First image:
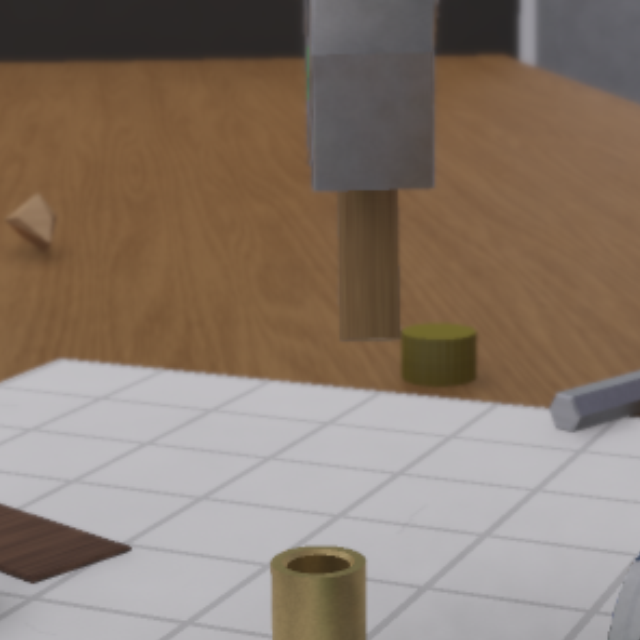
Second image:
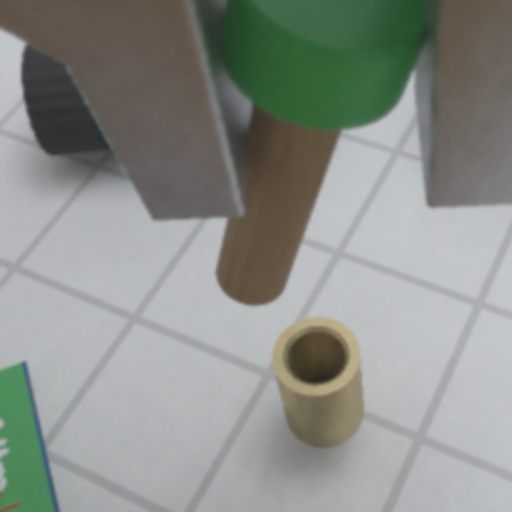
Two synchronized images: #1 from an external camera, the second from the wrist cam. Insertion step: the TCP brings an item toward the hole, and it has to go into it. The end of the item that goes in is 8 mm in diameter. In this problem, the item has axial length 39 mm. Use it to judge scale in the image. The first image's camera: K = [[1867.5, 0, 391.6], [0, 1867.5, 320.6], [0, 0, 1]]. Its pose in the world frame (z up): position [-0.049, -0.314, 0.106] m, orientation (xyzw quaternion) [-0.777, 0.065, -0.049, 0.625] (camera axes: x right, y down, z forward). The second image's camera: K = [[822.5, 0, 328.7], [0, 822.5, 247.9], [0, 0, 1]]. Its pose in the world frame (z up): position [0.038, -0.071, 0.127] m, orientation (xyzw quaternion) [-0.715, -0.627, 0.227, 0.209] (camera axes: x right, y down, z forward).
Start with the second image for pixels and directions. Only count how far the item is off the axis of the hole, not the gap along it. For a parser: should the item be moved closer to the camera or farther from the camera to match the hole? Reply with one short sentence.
It should be moved farther from the camera.

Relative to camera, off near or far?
Near

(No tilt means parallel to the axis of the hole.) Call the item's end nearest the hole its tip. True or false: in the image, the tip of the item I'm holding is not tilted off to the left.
False

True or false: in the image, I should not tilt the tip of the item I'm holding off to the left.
True

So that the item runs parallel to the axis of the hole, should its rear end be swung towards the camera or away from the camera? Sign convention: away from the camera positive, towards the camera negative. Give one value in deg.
4

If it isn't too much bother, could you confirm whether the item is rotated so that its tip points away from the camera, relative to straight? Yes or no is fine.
Yes
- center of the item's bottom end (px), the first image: [370, 339]
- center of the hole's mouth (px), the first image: [318, 561]
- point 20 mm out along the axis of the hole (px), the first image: [316, 420]
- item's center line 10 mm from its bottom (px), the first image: [368, 263]
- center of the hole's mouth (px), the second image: [316, 355]
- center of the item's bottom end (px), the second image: [251, 274]
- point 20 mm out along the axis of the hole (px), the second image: [304, 280]
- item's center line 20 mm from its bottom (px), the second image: [286, 157]
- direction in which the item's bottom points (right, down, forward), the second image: [-0.23, 0.57, 0.79]
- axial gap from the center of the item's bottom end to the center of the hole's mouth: 32 mm
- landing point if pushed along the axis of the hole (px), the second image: [282, 400]
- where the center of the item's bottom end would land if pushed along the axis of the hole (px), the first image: [371, 572]
